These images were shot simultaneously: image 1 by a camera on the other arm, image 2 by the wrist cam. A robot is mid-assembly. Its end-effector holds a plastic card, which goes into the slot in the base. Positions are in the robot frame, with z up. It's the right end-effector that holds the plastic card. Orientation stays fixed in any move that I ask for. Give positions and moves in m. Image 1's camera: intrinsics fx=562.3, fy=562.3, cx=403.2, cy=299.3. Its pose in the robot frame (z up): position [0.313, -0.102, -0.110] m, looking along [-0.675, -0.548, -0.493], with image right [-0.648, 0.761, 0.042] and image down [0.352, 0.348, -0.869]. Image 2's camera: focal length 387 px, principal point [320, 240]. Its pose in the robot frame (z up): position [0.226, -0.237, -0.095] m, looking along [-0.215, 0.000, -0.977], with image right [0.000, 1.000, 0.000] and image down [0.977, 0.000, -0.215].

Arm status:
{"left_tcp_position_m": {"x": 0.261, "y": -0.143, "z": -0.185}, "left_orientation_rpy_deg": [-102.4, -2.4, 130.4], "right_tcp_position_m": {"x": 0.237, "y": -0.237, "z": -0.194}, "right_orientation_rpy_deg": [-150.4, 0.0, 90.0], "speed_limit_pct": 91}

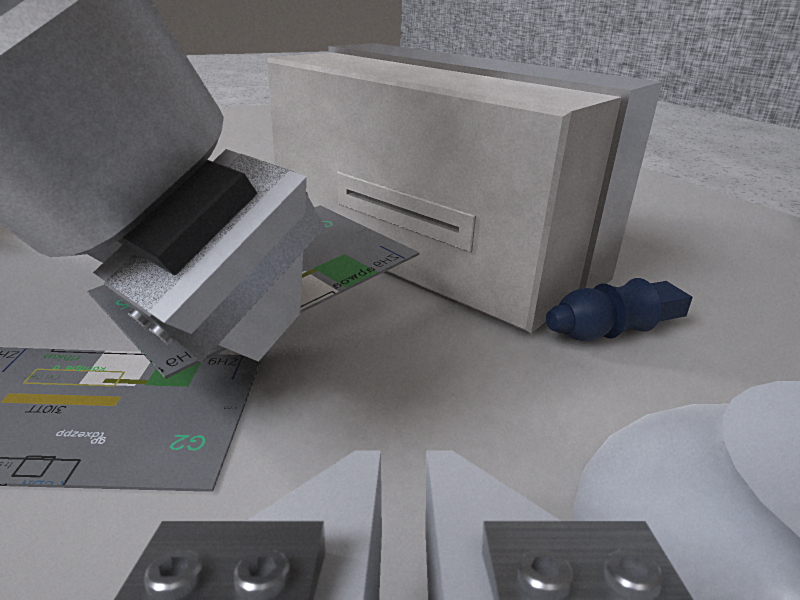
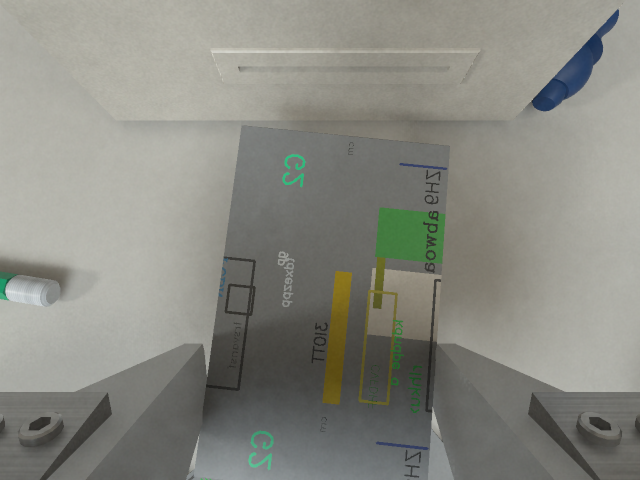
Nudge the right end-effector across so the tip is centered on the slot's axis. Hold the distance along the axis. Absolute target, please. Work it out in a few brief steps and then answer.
Now at {"x": 0.237, "y": -0.237, "z": -0.194}
Move by {"x": 0.000, "y": 0.000, "z": 0.002}
x: 0.237 + 0.000 = 0.237
y: -0.237 + 0.000 = -0.237
z: -0.194 + 0.002 = -0.192
Answer: {"x": 0.237, "y": -0.237, "z": -0.192}
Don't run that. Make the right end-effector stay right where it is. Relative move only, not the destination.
{"x": 0.000, "y": 0.000, "z": 0.000}
